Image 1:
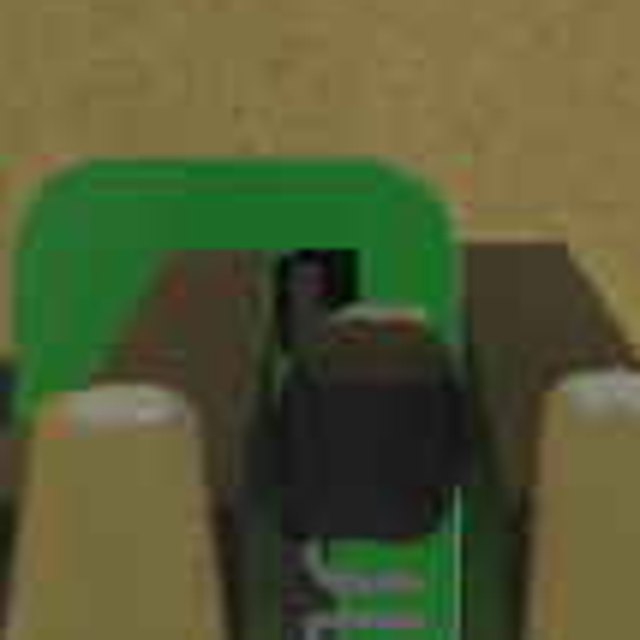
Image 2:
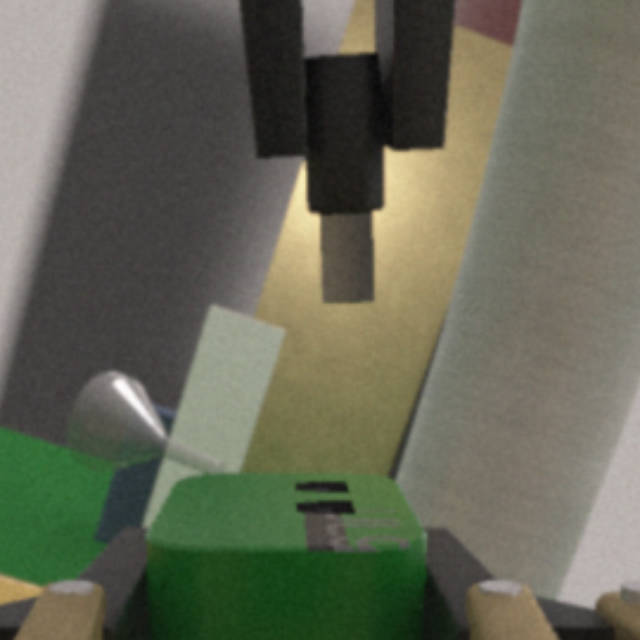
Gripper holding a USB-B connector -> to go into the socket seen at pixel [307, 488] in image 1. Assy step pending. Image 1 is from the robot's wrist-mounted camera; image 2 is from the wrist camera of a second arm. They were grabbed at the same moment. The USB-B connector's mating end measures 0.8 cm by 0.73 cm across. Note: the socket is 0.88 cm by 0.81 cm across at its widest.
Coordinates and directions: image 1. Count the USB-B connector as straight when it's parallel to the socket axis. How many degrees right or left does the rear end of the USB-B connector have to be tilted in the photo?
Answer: 2.8° right.
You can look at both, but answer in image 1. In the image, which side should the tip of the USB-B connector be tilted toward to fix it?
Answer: Left
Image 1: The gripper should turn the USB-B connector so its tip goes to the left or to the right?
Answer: So the tip goes to the left.
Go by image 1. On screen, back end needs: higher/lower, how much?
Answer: Higher, 7.0°
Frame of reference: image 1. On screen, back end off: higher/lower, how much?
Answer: Lower, 7.0°
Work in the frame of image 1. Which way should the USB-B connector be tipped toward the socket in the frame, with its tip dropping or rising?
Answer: dropping
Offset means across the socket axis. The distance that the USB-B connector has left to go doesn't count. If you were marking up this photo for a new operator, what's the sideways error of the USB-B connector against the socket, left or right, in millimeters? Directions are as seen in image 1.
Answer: Right, 3.4 mm
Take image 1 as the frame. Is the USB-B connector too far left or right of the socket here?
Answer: right
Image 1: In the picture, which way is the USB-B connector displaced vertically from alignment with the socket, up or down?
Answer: Up
